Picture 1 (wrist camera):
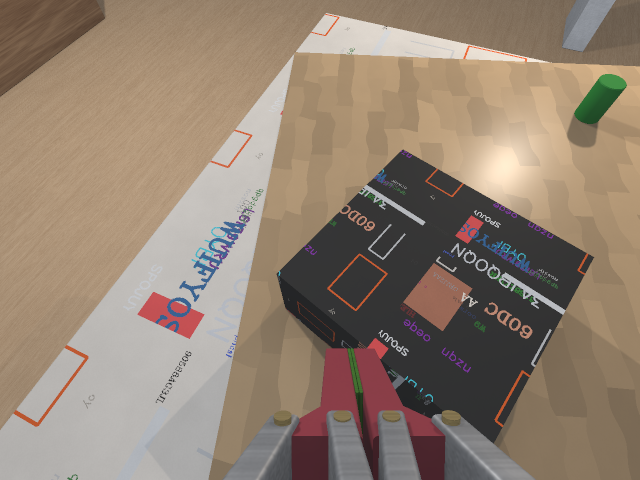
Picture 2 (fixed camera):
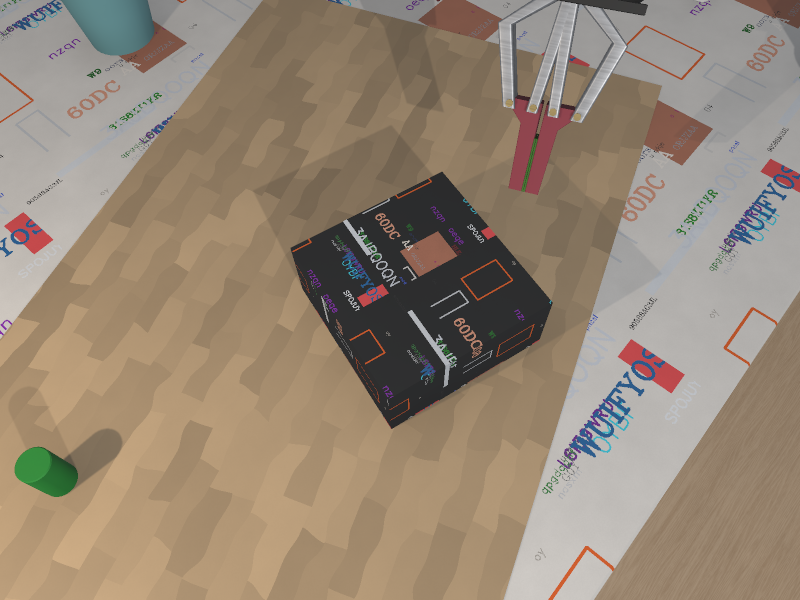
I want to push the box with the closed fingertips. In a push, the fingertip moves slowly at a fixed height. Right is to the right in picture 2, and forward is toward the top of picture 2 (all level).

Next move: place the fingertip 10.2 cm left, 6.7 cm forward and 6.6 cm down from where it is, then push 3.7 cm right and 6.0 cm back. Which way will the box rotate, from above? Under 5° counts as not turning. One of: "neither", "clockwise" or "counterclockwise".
clockwise
